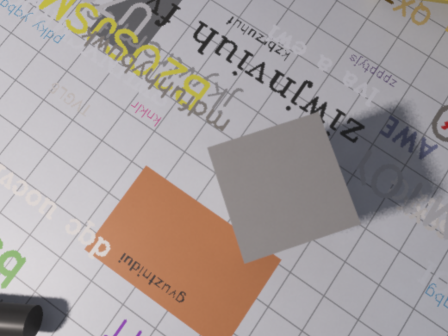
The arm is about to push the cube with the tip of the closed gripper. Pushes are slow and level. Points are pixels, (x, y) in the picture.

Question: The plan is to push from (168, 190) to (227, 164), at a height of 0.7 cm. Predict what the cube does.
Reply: It slides, and turns clockwise by about 40° (seen from above).

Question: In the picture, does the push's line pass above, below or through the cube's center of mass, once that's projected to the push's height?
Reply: Above it

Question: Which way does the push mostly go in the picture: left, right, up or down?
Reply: right
